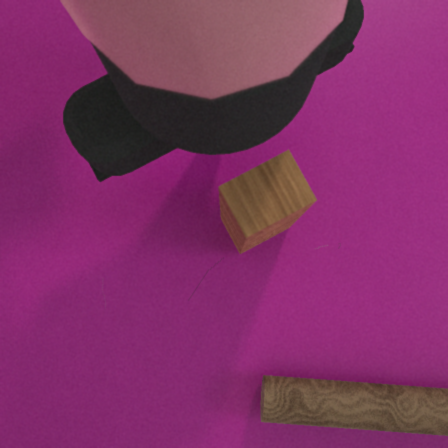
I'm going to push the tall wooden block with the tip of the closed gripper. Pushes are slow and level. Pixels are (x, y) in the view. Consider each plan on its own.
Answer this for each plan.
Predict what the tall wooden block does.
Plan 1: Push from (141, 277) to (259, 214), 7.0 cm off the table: It starts to tip over.
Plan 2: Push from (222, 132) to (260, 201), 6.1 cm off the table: It starts to tip over.
